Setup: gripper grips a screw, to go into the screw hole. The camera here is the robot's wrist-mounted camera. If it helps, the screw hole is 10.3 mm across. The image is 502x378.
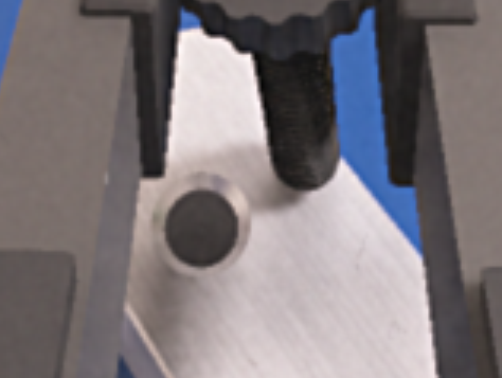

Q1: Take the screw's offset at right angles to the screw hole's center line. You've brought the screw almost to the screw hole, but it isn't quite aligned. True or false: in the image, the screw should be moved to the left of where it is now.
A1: True
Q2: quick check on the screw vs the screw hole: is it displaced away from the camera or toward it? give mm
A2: away from the camera, 7.1 mm
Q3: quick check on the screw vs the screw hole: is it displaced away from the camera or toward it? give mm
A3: away from the camera, 7.1 mm
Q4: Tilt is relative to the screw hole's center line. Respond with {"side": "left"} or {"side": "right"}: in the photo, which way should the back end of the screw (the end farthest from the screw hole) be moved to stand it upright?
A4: {"side": "right"}
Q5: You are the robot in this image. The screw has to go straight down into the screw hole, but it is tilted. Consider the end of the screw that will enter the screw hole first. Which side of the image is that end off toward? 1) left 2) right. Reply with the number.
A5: 2
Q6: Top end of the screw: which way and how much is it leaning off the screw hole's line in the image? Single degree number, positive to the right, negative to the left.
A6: -4°
